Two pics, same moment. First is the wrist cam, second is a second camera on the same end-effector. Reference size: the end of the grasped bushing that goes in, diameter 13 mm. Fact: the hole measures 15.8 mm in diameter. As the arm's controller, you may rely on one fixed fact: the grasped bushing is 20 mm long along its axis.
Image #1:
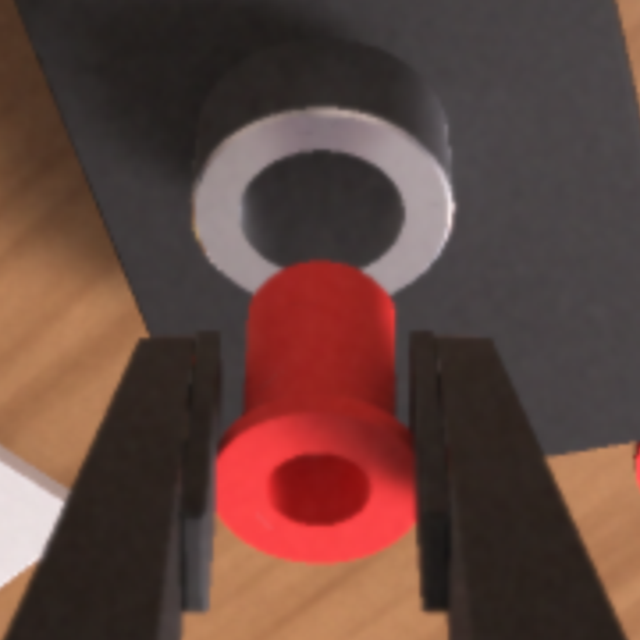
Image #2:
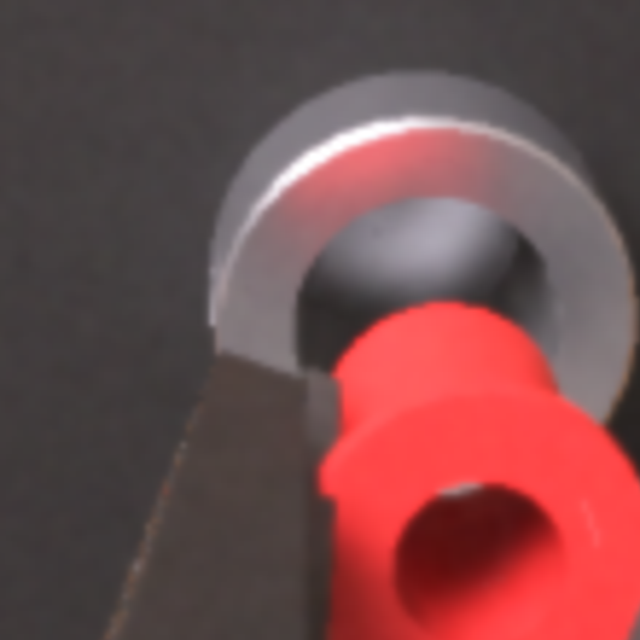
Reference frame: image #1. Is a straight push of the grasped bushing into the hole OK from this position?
Yes. It's lined up and straight, so guide it straight in.
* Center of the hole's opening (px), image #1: (321, 214)
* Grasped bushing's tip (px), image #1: (321, 316)
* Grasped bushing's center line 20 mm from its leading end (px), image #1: (318, 488)
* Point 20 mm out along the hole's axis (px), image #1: (320, 367)
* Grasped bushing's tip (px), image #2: (443, 419)
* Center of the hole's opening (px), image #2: (427, 326)
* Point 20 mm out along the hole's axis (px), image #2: (456, 448)
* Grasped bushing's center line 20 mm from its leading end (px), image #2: (478, 564)
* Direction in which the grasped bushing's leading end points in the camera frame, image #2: [-0.09, -0.16, 0.98]
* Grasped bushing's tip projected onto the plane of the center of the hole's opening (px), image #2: (423, 335)
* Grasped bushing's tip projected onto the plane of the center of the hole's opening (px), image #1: (322, 210)
